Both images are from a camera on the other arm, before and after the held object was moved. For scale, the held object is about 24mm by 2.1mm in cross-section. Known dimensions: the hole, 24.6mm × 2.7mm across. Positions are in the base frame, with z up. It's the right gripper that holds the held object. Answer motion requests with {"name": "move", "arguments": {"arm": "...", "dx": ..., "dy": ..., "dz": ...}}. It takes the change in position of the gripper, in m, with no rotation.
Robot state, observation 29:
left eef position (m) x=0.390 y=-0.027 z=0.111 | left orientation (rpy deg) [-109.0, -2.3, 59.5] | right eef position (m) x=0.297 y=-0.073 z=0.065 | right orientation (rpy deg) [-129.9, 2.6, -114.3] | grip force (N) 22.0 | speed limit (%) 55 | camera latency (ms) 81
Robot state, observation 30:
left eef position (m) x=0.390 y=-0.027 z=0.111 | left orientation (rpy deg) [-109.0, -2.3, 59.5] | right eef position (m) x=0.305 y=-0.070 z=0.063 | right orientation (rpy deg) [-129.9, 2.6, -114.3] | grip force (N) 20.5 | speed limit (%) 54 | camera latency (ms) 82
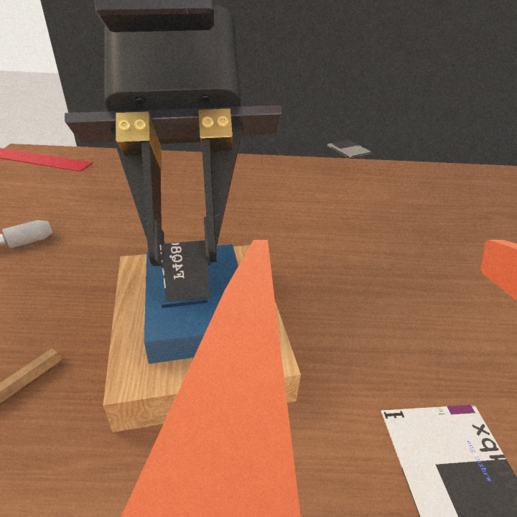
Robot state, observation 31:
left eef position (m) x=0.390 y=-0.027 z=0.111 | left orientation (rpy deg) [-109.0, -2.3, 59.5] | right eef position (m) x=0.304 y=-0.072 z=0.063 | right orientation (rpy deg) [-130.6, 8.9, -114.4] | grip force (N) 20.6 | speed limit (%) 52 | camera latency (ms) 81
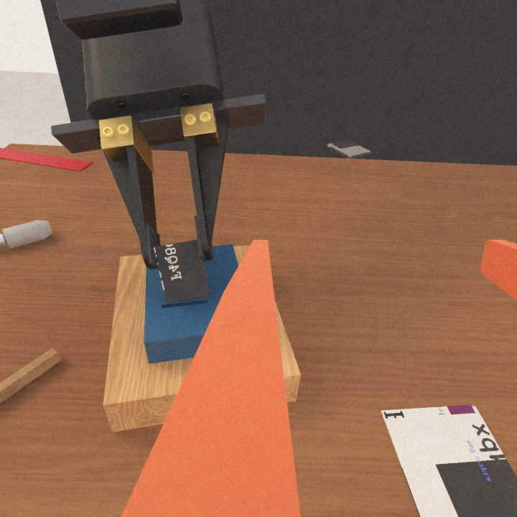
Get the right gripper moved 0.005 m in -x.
{"name": "move", "arguments": {"arm": "right", "dx": -0.005, "dy": 0.000, "dz": 0.000}}

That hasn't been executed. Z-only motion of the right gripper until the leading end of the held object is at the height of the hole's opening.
{"name": "move", "arguments": {"arm": "right", "dx": 0.000, "dy": 0.000, "dz": -0.003}}
